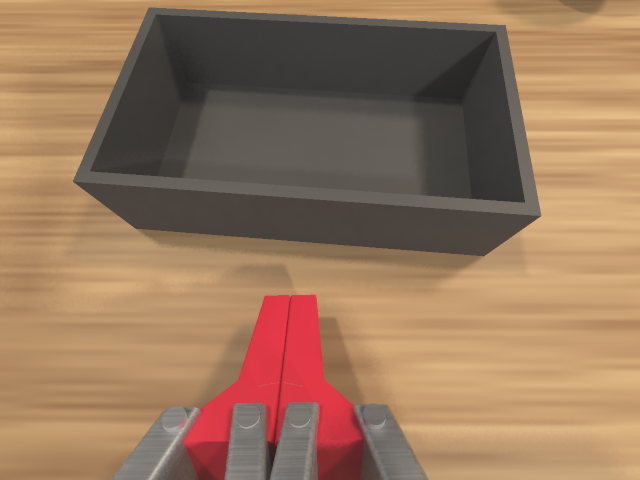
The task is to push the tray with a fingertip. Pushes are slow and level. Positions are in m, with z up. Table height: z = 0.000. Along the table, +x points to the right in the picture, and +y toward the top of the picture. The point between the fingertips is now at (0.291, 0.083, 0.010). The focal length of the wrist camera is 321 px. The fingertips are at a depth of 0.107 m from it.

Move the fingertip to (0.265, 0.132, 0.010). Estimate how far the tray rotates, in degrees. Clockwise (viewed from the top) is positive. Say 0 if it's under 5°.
16

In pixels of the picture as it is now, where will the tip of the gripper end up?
(231, 190)
